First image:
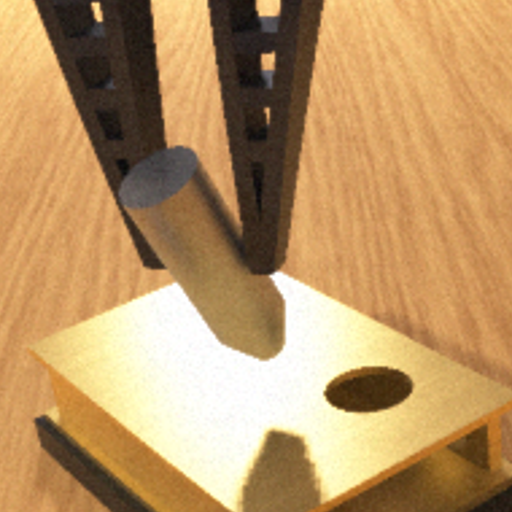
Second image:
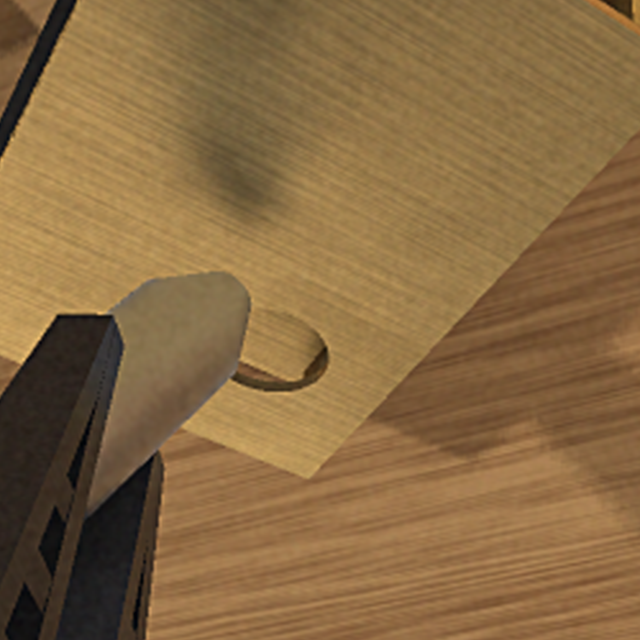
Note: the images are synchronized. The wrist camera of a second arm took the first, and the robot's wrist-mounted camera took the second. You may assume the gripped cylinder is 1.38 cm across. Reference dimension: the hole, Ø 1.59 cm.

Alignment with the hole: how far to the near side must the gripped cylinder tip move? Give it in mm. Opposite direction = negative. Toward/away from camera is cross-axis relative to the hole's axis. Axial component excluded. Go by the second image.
-16.5
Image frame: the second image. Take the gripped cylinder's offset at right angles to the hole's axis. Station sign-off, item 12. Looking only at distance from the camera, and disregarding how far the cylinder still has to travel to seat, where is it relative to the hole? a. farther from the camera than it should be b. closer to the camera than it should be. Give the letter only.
b
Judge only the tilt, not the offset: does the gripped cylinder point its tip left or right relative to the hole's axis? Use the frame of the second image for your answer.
Right
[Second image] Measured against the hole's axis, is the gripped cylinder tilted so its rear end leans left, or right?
Left
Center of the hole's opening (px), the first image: (368, 388)
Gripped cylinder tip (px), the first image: (269, 347)
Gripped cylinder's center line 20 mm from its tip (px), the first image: (219, 271)
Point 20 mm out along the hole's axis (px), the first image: (357, 286)
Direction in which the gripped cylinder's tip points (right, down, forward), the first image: [0.26, 0.60, 0.76]
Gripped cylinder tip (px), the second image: (228, 294)
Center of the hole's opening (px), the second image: (266, 351)
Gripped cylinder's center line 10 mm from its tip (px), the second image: (175, 341)
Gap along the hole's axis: 7.3 mm
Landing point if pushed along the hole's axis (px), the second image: (239, 250)
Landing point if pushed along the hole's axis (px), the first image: (275, 383)
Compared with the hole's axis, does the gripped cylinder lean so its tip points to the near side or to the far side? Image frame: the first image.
Far side
